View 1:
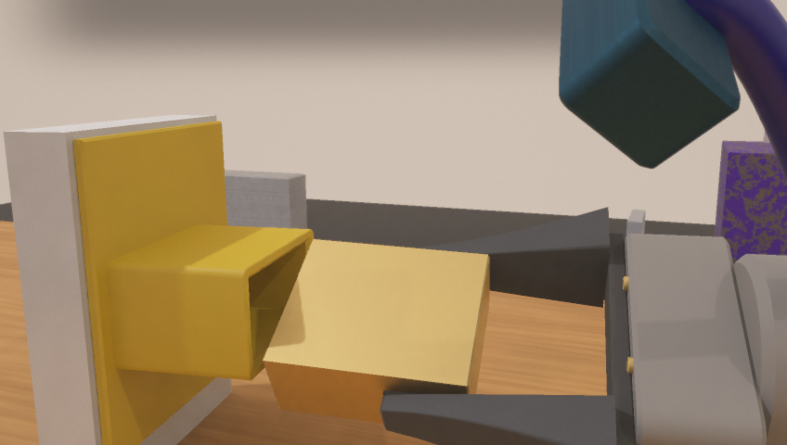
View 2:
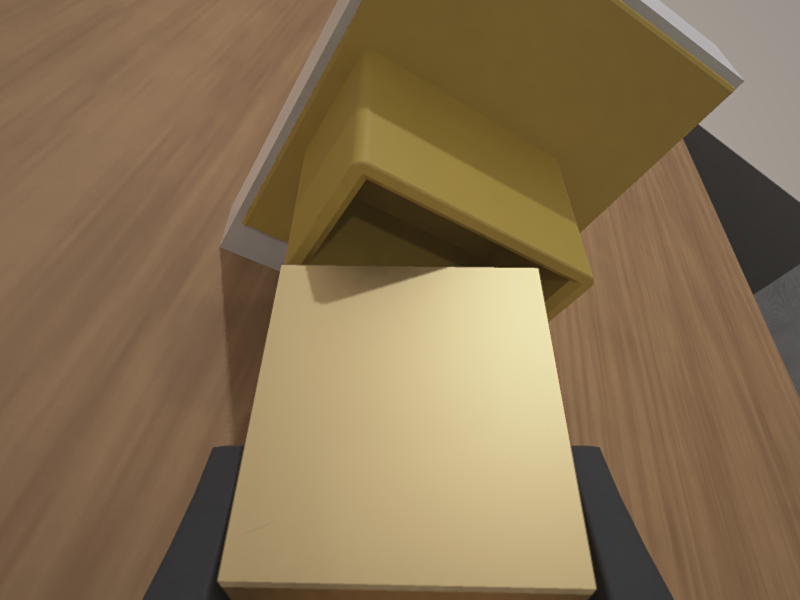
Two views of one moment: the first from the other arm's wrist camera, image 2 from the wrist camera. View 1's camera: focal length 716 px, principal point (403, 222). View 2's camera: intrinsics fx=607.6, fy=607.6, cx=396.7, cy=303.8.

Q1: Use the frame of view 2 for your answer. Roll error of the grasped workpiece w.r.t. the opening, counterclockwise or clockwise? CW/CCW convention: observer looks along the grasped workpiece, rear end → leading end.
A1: Counterclockwise

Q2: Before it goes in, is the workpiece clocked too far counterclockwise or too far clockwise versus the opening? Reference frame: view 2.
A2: counterclockwise

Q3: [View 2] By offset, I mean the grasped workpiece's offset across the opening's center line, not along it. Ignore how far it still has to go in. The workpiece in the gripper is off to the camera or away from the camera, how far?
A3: Away from the camera, 3.3 mm.

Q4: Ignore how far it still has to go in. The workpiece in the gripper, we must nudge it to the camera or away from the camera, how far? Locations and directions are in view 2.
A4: To the camera, 3.3 mm.

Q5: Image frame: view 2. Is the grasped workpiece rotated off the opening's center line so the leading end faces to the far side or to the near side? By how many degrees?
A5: 2 deg to the near side

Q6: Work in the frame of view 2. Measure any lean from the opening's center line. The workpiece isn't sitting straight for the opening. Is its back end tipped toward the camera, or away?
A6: Away
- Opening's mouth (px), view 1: (285, 297)
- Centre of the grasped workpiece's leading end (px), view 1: (295, 320)
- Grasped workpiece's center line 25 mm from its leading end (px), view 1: (360, 328)
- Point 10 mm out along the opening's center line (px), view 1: (310, 299)
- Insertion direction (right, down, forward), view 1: [-0.98, -0.04, 0.21]
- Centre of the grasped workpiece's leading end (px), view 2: (408, 306)
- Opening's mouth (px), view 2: (440, 278)
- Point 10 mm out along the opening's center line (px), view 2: (442, 308)
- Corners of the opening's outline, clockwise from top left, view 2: (366, 184), (571, 285), (496, 350), (305, 271)
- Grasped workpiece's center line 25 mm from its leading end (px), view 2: (407, 394)
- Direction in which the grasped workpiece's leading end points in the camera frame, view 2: [0.02, -0.76, 0.65]
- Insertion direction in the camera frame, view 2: [0.00, -0.73, 0.68]
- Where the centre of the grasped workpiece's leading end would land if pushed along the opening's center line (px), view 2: (408, 289)
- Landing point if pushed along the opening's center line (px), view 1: (281, 319)
